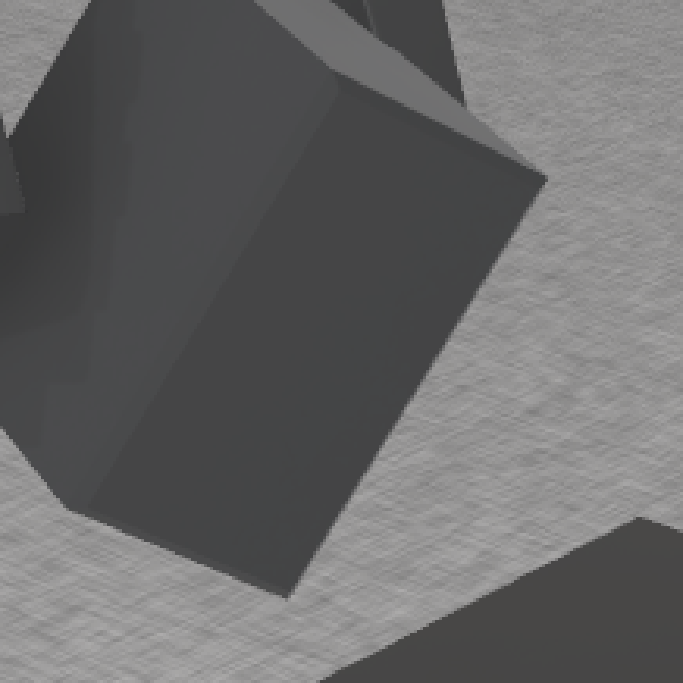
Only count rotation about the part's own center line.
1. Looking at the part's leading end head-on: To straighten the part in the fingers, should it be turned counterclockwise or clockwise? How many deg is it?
counterclockwise, 27°
